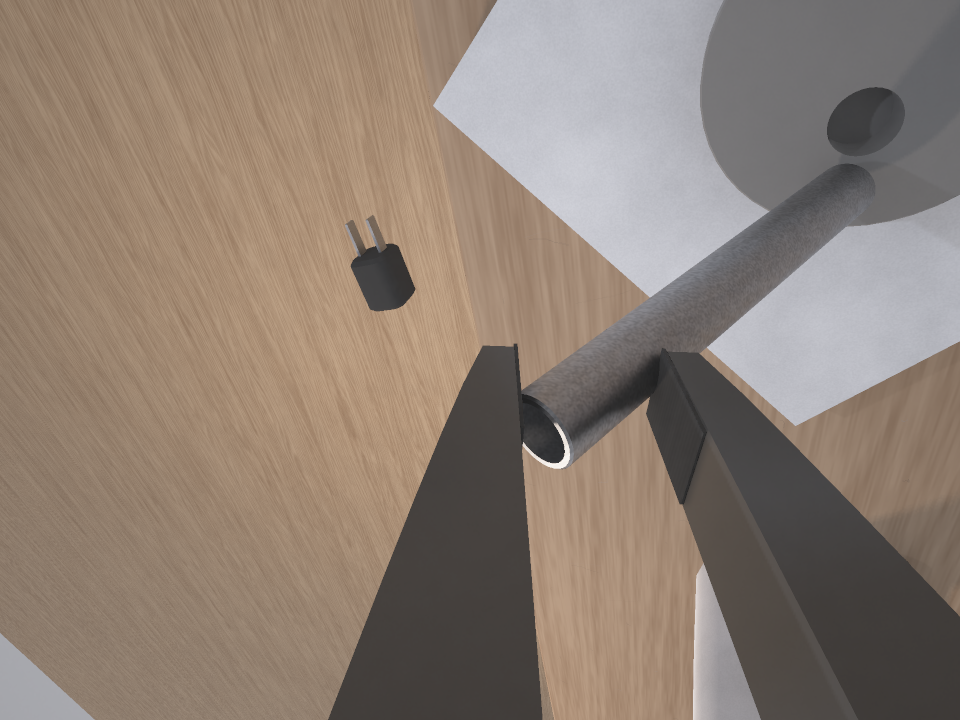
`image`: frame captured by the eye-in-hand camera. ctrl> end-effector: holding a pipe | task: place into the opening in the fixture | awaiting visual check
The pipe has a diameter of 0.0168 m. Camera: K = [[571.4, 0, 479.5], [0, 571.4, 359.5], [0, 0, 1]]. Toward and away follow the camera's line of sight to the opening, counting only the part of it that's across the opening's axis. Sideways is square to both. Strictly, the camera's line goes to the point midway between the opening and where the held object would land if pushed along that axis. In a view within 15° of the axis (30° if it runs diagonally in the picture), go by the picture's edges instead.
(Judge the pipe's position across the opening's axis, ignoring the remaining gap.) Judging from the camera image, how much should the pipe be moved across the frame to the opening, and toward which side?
12.9 mm toward the right
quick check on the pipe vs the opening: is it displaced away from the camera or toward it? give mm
away from the camera, 12.8 mm
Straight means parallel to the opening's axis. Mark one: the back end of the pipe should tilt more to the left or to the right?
right
